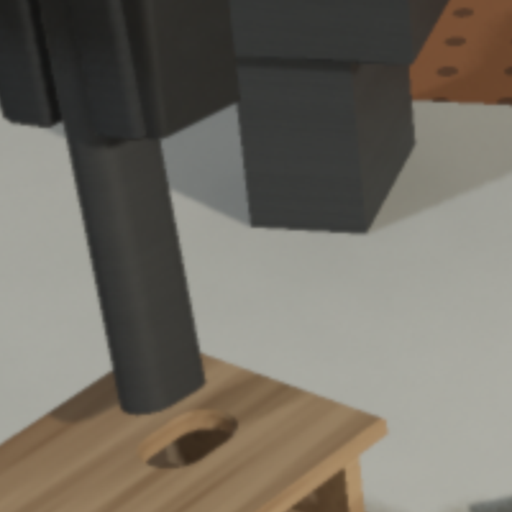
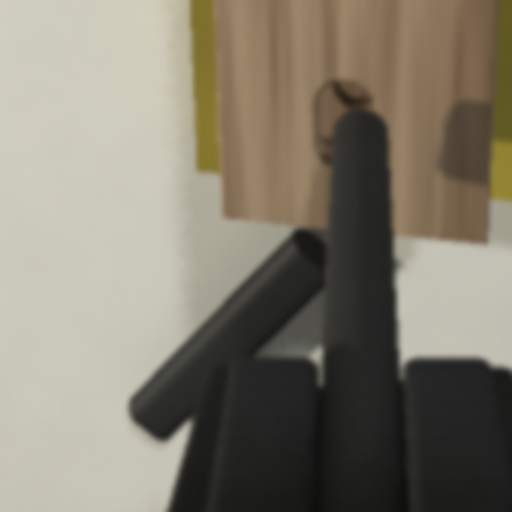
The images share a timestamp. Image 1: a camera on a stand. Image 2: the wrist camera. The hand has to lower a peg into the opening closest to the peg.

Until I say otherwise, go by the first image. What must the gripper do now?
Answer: Tilt the peg's rear end 3 degrees right and 8 degrees toward the camera, pivoting on its tip. Move the peg 2 mm right and 2 mm toward the camera. Then slide it straight in.
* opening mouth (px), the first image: (188, 438)
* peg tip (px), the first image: (163, 394)
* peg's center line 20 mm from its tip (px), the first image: (135, 250)
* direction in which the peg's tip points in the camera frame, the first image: [0.14, 0.93, 0.35]
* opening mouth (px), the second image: (345, 126)
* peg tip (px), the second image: (360, 149)
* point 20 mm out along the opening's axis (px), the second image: (319, 218)
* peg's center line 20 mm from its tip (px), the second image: (360, 262)
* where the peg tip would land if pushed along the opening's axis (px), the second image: (366, 125)
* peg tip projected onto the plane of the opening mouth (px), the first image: (168, 433)
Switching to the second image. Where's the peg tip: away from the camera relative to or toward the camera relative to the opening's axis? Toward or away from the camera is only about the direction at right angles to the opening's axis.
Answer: toward
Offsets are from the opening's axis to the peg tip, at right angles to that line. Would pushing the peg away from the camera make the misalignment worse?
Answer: No
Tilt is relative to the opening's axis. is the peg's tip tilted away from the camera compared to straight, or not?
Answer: no
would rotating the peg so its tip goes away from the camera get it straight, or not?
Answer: yes
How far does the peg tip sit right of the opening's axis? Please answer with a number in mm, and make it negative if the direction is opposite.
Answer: 3
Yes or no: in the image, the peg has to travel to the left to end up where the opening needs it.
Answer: Yes
